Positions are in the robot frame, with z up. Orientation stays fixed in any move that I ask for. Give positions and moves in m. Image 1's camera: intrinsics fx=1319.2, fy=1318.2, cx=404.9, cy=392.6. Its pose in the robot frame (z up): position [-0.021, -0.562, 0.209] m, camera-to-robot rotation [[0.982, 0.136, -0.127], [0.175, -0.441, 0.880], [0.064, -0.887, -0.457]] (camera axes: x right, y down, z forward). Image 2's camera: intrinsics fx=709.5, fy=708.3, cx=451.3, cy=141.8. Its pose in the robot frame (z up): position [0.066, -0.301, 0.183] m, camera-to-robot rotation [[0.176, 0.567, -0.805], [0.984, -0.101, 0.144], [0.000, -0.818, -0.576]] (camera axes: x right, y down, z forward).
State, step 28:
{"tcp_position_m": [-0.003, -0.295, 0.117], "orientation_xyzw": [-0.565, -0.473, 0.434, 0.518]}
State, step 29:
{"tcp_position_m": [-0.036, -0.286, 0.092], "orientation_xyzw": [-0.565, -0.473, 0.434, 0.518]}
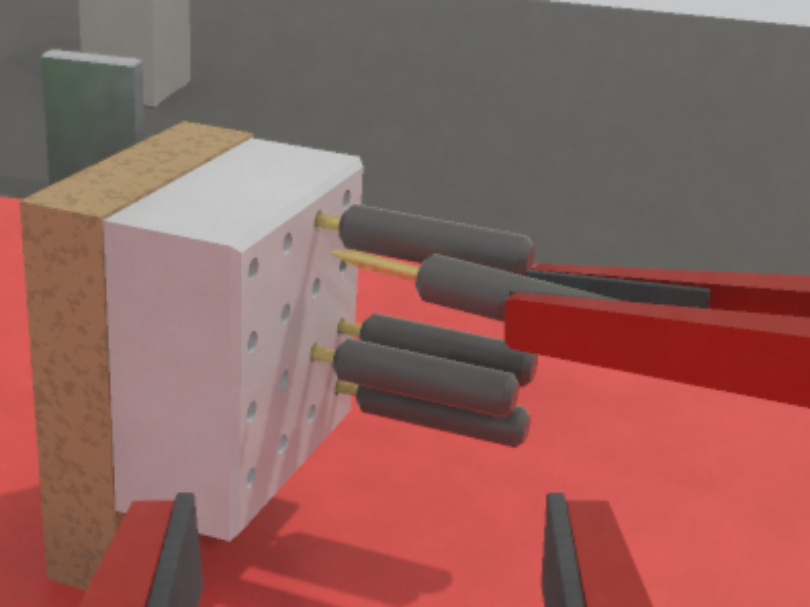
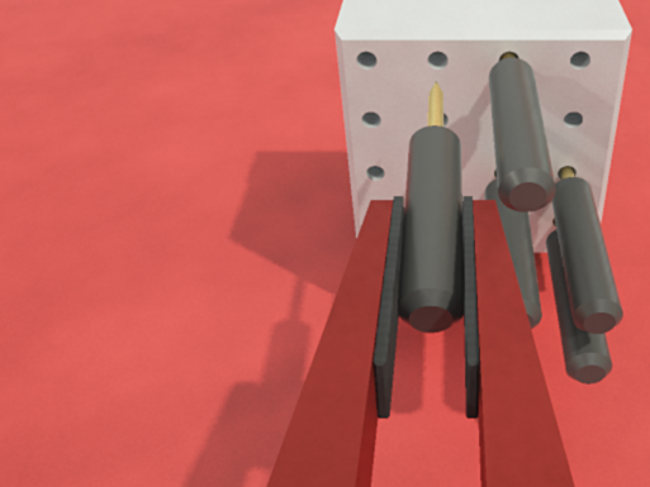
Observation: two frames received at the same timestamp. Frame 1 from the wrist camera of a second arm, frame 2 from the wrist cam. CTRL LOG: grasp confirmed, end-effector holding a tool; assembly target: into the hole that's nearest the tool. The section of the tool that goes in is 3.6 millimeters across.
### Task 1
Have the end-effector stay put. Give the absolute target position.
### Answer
[-0.036, -0.286, 0.092]
